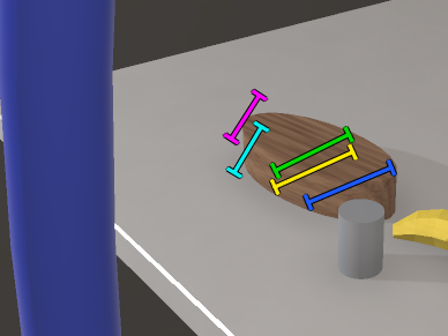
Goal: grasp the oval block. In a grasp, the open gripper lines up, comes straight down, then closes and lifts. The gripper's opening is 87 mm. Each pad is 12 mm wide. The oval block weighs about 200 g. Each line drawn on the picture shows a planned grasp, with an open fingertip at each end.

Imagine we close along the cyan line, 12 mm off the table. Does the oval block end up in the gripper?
No.
